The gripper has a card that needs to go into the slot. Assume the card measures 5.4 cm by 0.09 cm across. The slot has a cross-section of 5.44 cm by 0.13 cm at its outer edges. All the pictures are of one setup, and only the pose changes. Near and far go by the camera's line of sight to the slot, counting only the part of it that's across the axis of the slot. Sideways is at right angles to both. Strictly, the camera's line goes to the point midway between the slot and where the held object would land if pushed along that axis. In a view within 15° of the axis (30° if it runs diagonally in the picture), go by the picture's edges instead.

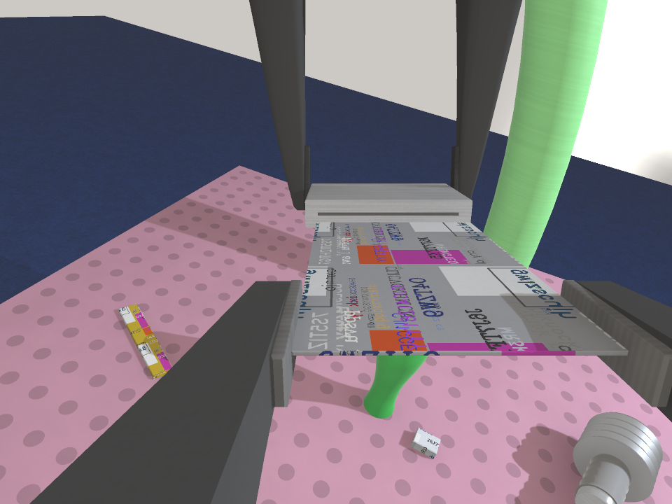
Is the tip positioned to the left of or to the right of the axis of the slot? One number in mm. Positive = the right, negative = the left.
0.0

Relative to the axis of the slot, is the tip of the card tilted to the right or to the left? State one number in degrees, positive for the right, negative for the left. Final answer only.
0

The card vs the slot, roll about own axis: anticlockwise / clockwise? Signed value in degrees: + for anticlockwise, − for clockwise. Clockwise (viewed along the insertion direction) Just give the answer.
0
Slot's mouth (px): x=388, y=213

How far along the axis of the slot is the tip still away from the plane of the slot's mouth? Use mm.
Hard to tell when looking along the axis: probably 9 to 27 mm. A look from the side would help.

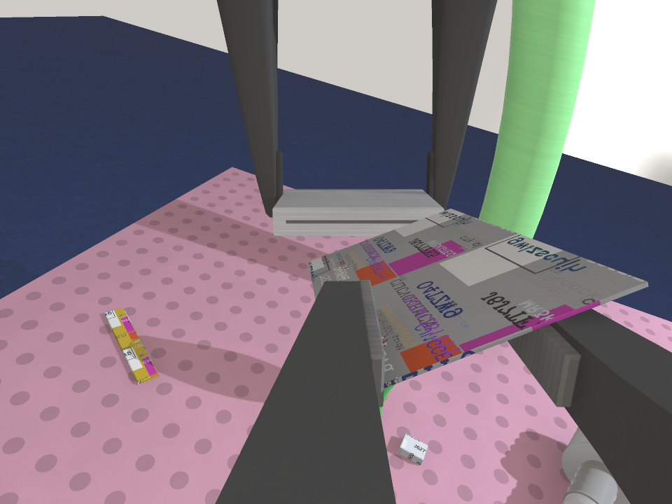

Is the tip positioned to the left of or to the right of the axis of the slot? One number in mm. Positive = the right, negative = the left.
7.4

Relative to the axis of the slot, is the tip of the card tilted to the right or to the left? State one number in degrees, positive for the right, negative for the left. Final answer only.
-7

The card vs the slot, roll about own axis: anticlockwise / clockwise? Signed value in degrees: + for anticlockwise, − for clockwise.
19
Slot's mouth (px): x=358, y=221

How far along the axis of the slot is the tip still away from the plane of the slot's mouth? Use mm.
Hard to tell when looking along the axis: probably 5 to 22 mm. A look from the side would help.

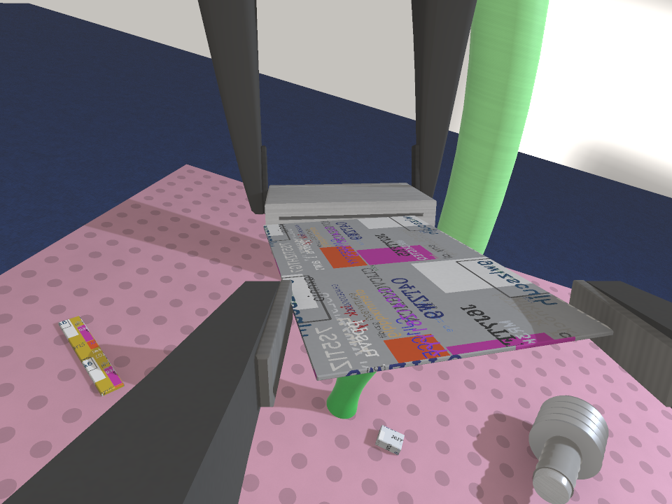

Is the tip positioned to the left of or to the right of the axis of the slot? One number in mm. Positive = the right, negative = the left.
-4.1

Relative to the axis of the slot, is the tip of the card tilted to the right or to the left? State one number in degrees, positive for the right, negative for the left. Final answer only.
-7

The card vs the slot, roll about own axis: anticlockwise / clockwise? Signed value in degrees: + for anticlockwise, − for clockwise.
0
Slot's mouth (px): x=352, y=216
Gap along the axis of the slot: 10.6 mm

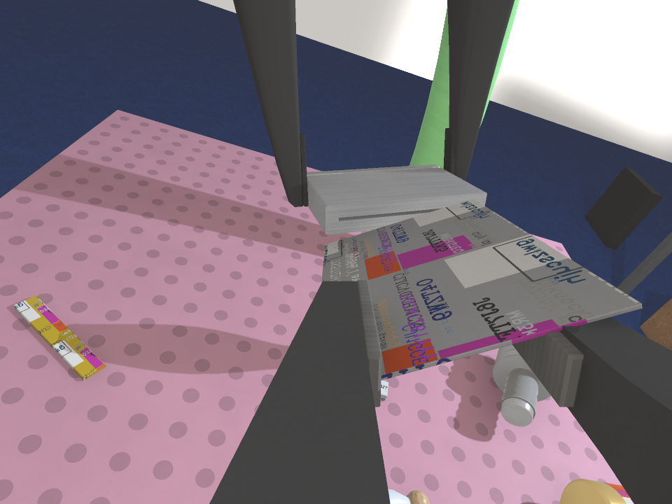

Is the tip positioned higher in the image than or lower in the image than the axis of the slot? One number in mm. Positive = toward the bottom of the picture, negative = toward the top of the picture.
5.4

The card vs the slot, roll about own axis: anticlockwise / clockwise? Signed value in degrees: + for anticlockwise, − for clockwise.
18
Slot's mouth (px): x=409, y=212
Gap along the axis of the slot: 6.2 mm

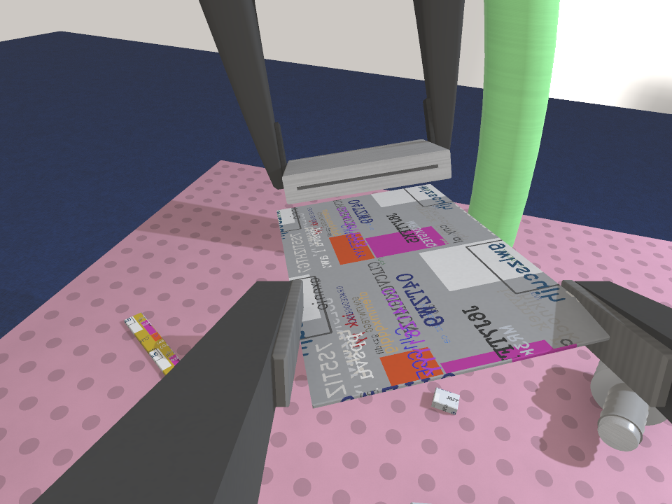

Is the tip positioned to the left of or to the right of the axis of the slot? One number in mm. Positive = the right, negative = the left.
-6.4

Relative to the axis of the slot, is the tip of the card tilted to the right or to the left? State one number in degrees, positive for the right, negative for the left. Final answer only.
-8

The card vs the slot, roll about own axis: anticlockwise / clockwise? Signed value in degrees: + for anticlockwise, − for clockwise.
-2
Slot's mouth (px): x=367, y=177

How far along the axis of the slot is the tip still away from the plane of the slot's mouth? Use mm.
Hard to tell when looking along the axis: probably 13 to 30 mm. A look from the side would help.

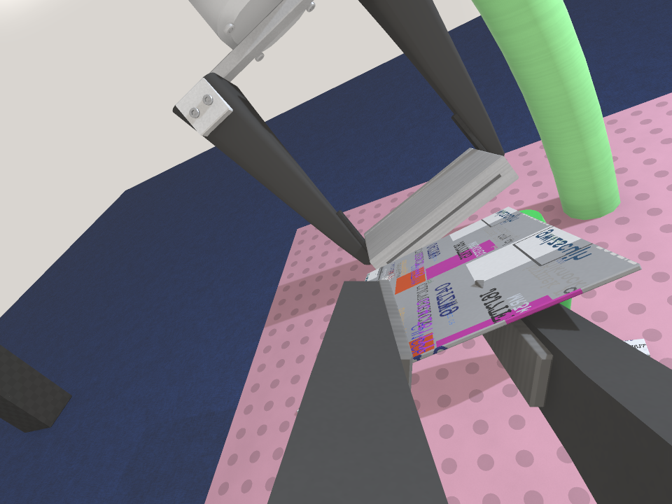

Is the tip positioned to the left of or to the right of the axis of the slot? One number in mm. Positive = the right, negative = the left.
-5.8

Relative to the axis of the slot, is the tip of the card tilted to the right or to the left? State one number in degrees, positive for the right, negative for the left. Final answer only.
10

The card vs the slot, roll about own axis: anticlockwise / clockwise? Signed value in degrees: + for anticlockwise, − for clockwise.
-12
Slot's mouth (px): x=442, y=220
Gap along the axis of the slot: 16.0 mm

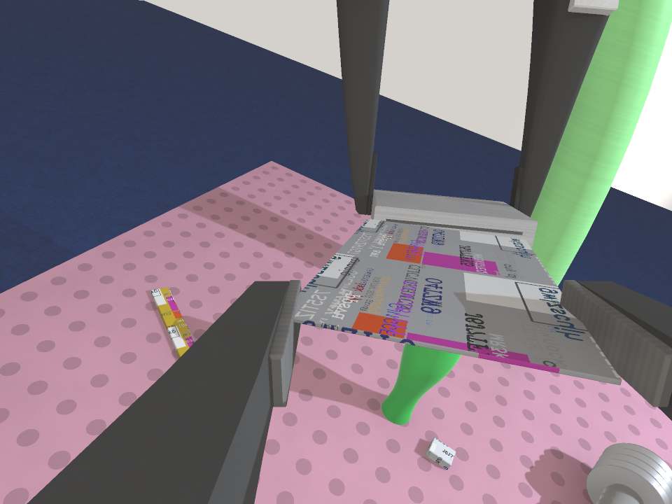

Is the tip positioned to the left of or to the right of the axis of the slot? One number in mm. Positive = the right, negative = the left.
-8.3

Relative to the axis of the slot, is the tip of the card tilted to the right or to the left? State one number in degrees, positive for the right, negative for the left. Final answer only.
11

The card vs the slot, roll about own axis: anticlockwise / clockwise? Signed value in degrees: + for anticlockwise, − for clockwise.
0
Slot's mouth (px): x=453, y=226
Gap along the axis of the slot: 20.9 mm
